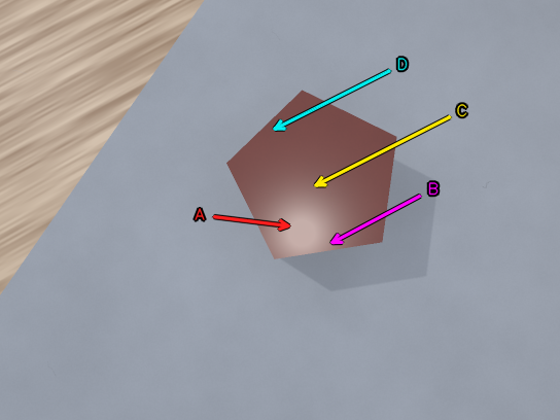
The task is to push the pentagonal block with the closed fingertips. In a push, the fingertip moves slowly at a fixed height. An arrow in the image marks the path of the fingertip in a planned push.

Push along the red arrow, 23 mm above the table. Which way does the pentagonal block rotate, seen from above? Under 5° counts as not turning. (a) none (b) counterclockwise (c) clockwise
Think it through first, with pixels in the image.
The push goes from (214, 216) to (288, 225).
In the image, it goes mostly right.
The center of mass is at (314, 182).
The push's line passes below the center of mass.
Pushing right, below the center of mass, turns it counterclockwise.
Answer: b
